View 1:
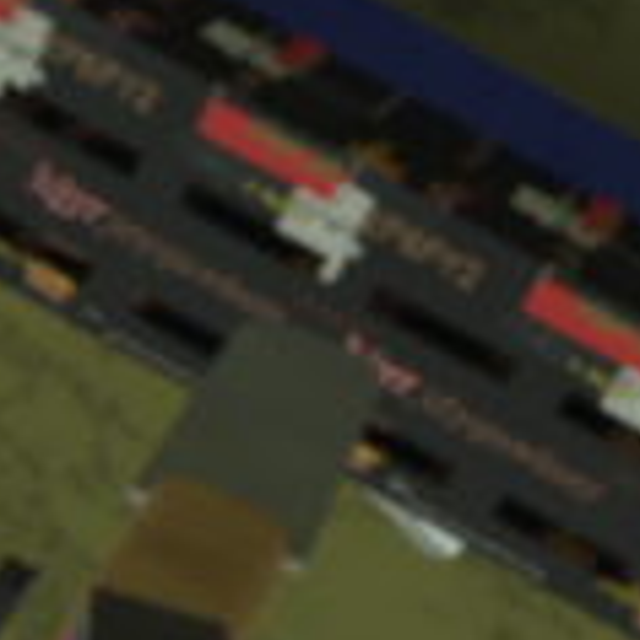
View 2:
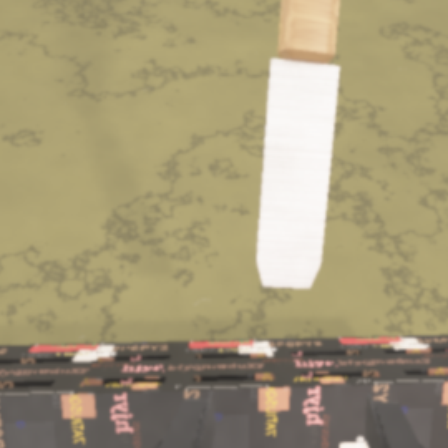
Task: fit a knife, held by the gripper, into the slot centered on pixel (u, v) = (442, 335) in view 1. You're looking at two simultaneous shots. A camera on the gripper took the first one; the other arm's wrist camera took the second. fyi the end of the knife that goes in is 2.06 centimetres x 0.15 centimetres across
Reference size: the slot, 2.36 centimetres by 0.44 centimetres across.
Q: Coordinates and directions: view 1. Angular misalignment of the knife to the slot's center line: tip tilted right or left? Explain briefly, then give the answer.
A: Tip at (320, 339)
50 mm back along its center line: (247, 472)
If it were straight, that would be at (213, 471)
The difference has a component of 33.8 px right
At about 8.39 px/mm, that's 33.8 / 8.39 = 4.0 mm
Its back end leans asin(4.0 / 50) = 5° that way, so its tip points left
Final answer: Left
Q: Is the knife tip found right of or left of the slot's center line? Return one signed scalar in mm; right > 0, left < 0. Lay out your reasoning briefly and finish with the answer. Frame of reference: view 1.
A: Tip at (320, 339), slot at (442, 335)
Gap along the axis ≈ 22.9 mm
Pushed straight in, it lands at (358, 292)
Its miss has a component of 86.5 px left
Scale that way ≈ 6.78 px/mm
Offset = 86.5 / 6.78 = 12.8 mm
Final answer: -12.8
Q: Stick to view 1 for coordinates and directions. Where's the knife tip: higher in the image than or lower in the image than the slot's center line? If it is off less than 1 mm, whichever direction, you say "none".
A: Higher
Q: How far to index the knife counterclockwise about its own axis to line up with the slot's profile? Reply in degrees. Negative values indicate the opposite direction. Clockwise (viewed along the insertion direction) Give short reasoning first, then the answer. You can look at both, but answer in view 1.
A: Across its tip, its midline runs from (269, 317) to (370, 362)
Matched to the slot, that would run from (270, 314) to (369, 365)
So it's rolled about 4° counterclockwise
Final answer: -4
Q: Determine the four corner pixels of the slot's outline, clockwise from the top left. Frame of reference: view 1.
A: (378, 283), (520, 362), (505, 386), (364, 309)
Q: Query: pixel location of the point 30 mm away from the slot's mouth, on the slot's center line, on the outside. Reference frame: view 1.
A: (398, 403)
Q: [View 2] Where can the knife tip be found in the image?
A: (286, 287)
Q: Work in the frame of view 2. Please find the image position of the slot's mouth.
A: (326, 352)
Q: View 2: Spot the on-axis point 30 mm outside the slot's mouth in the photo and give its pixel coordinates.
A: (329, 264)
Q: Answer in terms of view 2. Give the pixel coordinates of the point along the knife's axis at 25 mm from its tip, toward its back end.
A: (293, 208)
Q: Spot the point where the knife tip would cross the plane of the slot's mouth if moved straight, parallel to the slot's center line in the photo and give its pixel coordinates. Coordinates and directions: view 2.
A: (285, 354)
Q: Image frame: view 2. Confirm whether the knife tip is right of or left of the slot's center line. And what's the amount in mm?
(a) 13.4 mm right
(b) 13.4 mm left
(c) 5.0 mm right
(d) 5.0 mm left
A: b
